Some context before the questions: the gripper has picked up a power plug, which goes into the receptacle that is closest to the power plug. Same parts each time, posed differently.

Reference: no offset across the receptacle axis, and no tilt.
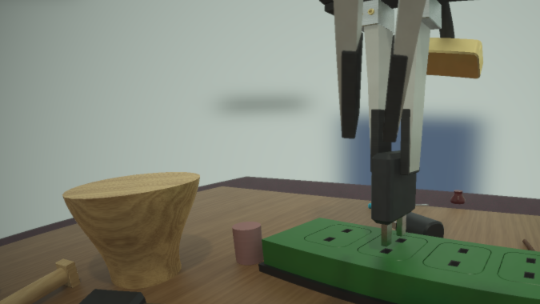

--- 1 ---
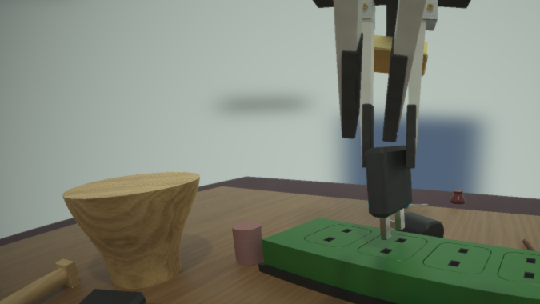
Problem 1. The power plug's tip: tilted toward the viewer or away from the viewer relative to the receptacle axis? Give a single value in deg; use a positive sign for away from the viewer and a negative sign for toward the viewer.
-2

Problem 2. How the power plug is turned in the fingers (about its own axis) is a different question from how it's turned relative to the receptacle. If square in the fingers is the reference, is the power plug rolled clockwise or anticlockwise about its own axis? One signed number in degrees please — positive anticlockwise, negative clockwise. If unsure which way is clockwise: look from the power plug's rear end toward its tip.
-23

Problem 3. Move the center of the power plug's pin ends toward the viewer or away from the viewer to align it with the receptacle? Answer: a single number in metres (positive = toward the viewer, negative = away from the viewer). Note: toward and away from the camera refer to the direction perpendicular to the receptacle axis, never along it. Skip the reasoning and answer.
0.0025

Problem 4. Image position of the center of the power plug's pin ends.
(393, 233)

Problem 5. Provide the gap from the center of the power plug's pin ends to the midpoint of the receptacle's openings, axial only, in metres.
0.0071 m

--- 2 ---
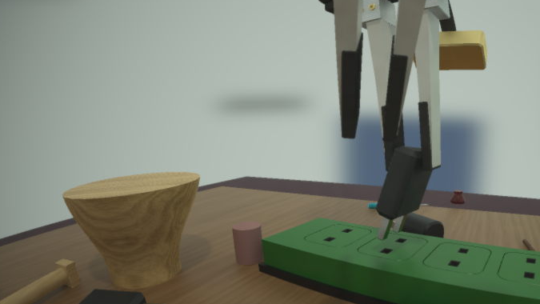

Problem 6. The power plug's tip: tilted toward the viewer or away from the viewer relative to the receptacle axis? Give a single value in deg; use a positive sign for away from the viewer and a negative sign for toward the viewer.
3

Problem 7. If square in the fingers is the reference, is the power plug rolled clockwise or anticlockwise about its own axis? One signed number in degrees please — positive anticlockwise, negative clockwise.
1

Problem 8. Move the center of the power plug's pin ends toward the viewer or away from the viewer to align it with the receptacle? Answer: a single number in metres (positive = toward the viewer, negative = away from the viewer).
-0.0046

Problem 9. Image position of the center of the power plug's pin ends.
(389, 234)

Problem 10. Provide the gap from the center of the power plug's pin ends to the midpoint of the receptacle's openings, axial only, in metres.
0.0088 m

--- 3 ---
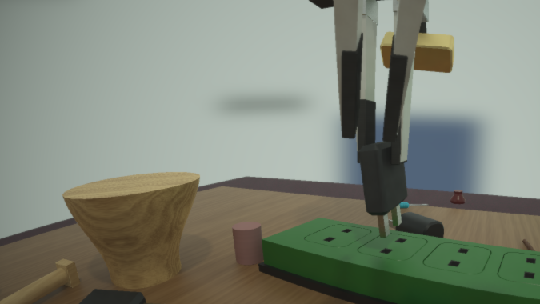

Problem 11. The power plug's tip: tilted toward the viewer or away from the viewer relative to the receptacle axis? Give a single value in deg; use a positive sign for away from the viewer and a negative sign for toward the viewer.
1

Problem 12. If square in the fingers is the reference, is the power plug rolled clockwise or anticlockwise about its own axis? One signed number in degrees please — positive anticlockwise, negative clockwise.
-5

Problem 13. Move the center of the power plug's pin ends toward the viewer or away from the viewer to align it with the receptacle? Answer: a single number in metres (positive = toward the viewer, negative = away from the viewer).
0.0009

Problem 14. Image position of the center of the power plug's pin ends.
(391, 230)

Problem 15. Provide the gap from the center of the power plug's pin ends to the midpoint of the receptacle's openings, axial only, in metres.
0.0100 m
